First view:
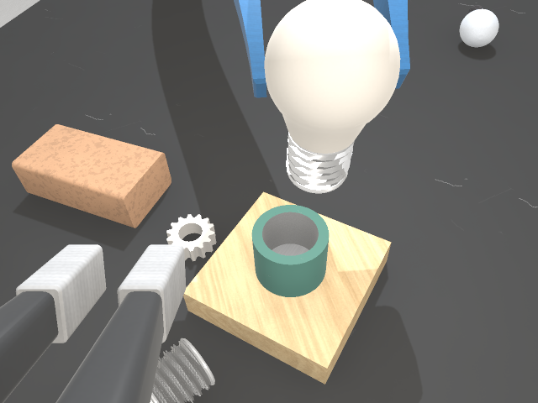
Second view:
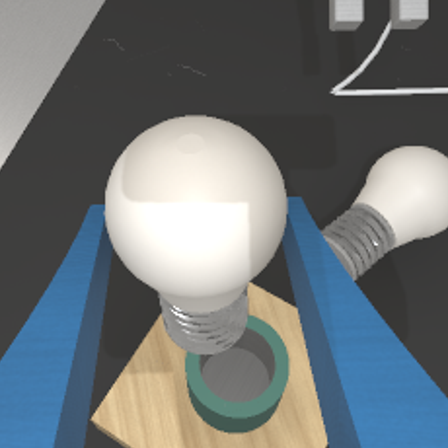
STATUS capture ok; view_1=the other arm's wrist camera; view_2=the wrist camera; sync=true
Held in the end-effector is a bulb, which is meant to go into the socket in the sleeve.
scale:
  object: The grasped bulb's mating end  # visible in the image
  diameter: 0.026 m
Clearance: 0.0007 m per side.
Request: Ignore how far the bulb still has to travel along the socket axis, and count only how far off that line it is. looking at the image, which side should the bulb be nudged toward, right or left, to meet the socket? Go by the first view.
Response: left

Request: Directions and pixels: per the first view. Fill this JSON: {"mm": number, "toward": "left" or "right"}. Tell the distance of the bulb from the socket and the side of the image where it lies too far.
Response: {"mm": 11.1, "toward": "right"}

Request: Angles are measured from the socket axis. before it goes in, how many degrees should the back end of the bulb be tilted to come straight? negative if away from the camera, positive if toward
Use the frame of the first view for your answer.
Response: -8°

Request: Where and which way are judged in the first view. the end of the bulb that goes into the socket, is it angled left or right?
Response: left
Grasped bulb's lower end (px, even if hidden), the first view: (316, 170)
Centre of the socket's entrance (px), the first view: (290, 233)
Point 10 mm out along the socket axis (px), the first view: (290, 219)
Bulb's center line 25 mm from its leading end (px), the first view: (322, 128)
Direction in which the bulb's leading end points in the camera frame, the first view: [0.00, 0.56, 0.83]
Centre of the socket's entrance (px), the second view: (237, 363)
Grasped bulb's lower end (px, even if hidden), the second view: (205, 317)
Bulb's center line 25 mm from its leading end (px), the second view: (201, 272)
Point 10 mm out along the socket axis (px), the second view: (238, 354)
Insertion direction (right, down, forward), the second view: [0.02, 0.54, 0.84]
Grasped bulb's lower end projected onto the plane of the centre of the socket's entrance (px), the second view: (206, 358)
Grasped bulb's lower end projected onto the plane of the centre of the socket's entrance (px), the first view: (313, 234)
